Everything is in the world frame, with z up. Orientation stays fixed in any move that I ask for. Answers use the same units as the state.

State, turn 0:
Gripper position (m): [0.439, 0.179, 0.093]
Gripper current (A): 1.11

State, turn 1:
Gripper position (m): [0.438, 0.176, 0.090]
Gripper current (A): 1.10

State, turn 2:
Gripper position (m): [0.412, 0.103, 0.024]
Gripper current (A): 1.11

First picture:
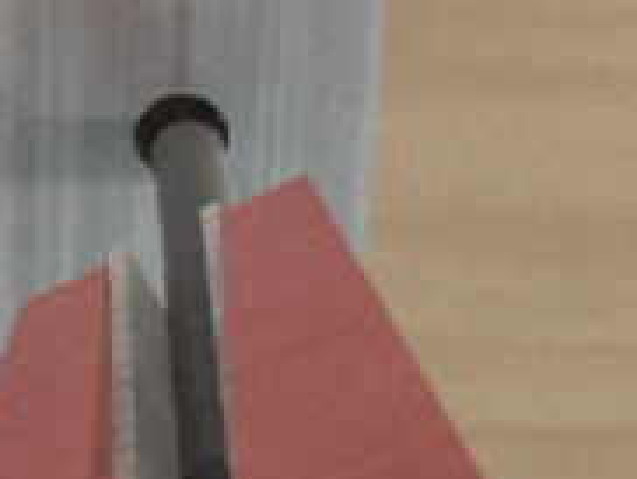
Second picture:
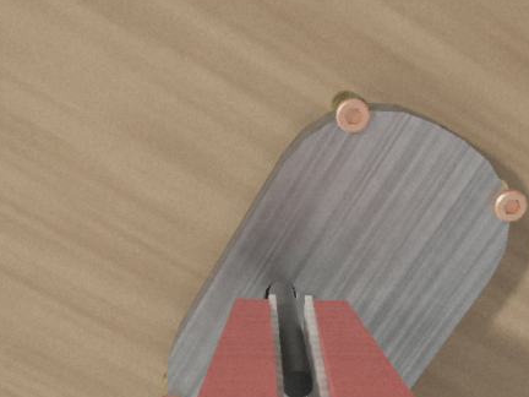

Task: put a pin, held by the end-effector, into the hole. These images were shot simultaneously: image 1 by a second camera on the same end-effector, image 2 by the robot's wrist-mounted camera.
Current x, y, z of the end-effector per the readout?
[0.412, 0.103, 0.024]
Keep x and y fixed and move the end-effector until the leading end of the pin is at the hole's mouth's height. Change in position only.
[0.000, 0.000, 0.000]
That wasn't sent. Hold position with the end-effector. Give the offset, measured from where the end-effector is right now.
[0.000, 0.000, 0.000]
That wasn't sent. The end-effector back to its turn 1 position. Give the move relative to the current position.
[0.026, 0.073, 0.066]
